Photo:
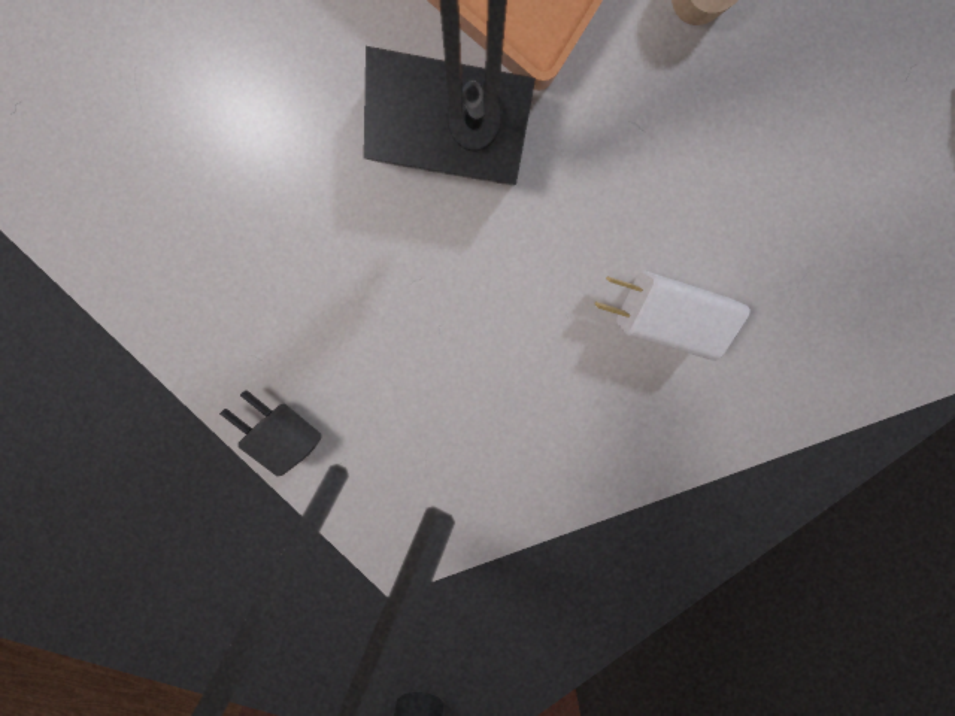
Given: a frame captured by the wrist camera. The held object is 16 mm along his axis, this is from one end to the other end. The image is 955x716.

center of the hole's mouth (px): (473, 118)
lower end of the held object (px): (476, 106)
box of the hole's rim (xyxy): [464, 107, 482, 129]
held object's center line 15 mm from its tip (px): (472, 95)
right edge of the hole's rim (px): (482, 118)
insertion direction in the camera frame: [0.02, -0.42, 0.91]
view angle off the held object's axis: 11°
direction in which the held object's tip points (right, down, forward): [0.08, -0.41, 0.91]

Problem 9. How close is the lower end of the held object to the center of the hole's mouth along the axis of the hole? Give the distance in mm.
Can't tell exactly from nearly end-on: probably 6 to 23 mm. A side view would settle it.
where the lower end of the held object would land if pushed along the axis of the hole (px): (477, 116)
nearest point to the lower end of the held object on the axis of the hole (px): (472, 109)

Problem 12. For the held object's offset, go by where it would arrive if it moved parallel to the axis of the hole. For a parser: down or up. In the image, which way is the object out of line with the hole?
up

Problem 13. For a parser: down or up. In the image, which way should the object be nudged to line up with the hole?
down

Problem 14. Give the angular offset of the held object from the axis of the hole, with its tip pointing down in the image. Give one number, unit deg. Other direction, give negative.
0

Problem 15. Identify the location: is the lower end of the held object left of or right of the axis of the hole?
right
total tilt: 3°
